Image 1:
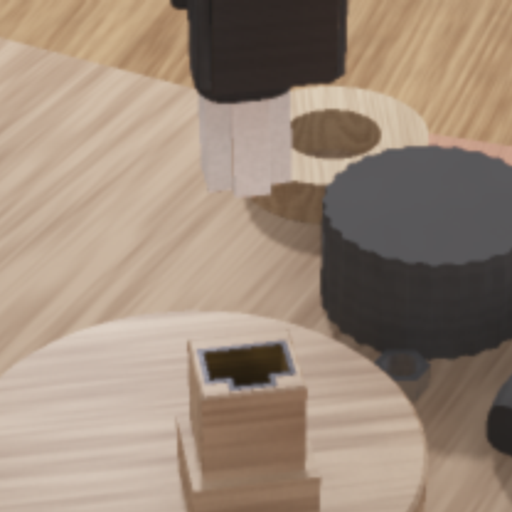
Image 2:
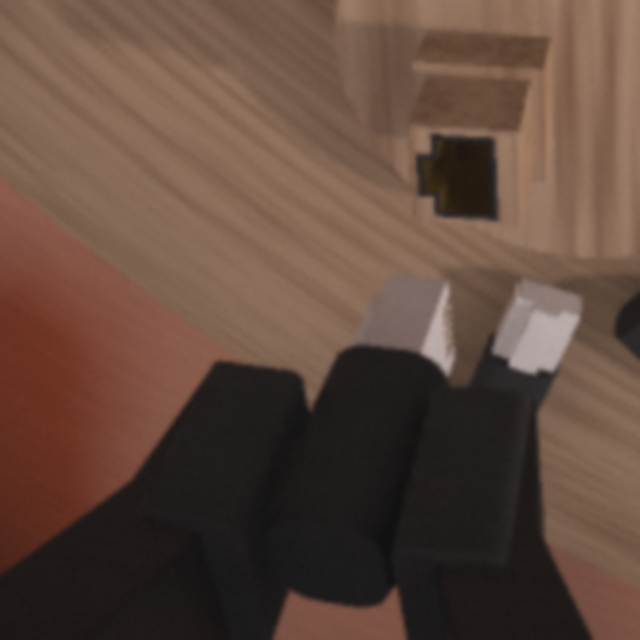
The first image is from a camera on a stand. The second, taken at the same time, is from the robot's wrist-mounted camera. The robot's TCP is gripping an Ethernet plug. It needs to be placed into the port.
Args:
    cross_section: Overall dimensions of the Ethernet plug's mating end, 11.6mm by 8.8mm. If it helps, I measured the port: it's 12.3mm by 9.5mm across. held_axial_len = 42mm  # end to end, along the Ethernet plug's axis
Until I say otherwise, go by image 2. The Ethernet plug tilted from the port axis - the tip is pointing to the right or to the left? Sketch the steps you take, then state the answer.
Tip at (422, 315)
30 mm back along its center line: (360, 481)
If it were straight, that would be at (372, 487)
The difference has a component of 13.9 px to the left
At about 10.63 px/mm, that's 13.9 / 10.63 = 1.3 mm
Its tail end leans asin(1.3 / 30) = 2° that way, so its tip points to the right
Answer: Right
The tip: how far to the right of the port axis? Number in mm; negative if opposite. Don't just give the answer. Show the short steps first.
Tip at (422, 315), port at (464, 178)
Gap along the axis ≈ 32.2 mm
Pushed straight in, it lands at (462, 178)
Its miss has a component of 1.8 px to the left
Scale that way ≈ 7.37 px/mm
Offset = 1.8 / 7.37 = 0.2 mm
Answer: -0.2
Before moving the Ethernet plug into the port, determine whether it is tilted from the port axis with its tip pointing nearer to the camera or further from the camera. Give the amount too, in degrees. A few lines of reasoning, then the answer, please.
Tip at (422, 315)
30 mm back along its center line: (360, 481)
If it were straight, that would be at (372, 487)
The difference has a component of 2.4 px nearer to the camera
At about 6.45 px/mm, that's 2.4 / 6.45 = 0.4 mm
Its tail end leans asin(0.4 / 30) = 1° that way, so its tip points further from the camera
Answer: Further, 1 deg
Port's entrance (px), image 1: (246, 362)
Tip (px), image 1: (245, 175)
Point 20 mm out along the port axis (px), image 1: (245, 249)
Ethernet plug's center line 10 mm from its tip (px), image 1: (244, 111)
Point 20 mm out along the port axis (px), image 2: (441, 257)
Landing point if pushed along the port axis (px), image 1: (247, 363)
